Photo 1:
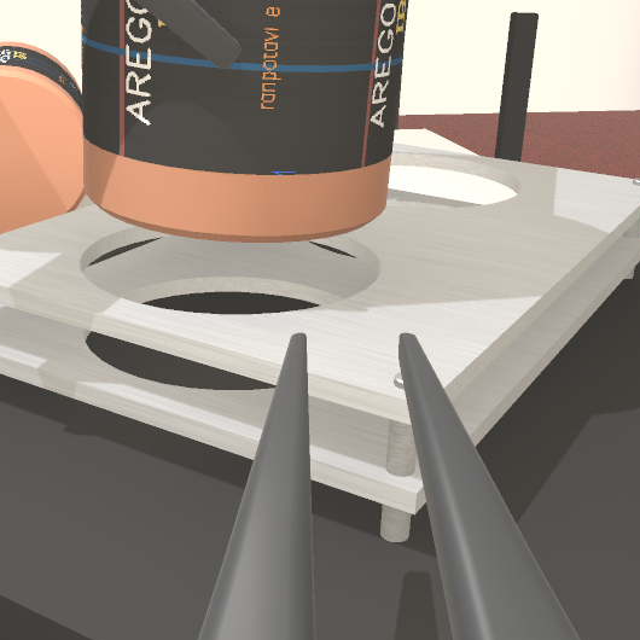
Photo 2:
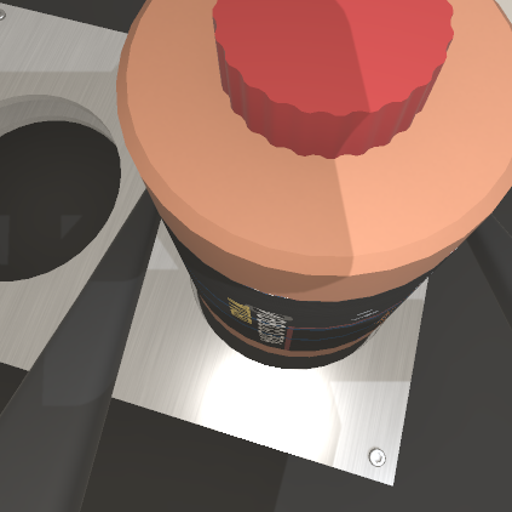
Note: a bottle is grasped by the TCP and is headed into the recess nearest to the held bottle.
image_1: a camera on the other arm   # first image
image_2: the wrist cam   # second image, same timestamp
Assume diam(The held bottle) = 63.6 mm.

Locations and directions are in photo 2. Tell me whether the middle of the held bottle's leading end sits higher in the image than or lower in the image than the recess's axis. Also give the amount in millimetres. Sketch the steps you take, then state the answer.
Leading end at (298, 242), recess at (294, 257)
Gap along the axis ≈ 13.8 mm
Pushed straight in, it lands at (296, 254)
Its miss has a component of 3.5 px toward the top of the picture
Scale that way ≈ 3.18 px/mm
Offset = 3.5 / 3.18 = 1.1 mm
Answer: higher, 1.1 mm

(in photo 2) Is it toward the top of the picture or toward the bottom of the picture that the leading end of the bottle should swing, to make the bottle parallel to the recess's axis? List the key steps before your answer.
Leading end at (298, 242)
50 mm back along its center line: (309, 171)
If it were straight, that would be at (310, 178)
The difference has a component of 7.7 px toward the top of the picture
At about 4.41 px/mm, that's 7.7 / 4.41 = 1.7 mm
Its back end leans asin(1.7 / 50) = 2° that way, so its leading end points toward the bottom of the picture
Answer: up

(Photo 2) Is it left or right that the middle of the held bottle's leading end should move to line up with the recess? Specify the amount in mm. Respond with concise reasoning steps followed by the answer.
Leading end at (298, 242), recess at (294, 257)
Gap along the axis ≈ 13.8 mm
Pushed straight in, it lands at (296, 254)
Its miss has a component of 2.2 px right
Scale that way ≈ 3.22 px/mm
Offset = 2.2 / 3.22 = 0.7 mm
Answer: left, 0.7 mm
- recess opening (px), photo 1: (231, 258)
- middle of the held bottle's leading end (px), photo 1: (236, 198)
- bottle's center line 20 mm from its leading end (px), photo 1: (240, 104)
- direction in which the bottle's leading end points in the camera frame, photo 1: [-0.07, 0.92, 0.39]
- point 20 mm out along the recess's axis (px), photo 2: (297, 240)
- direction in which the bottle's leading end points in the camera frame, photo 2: [0.01, 0.44, 0.90]
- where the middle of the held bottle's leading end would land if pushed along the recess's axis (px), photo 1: (235, 260)
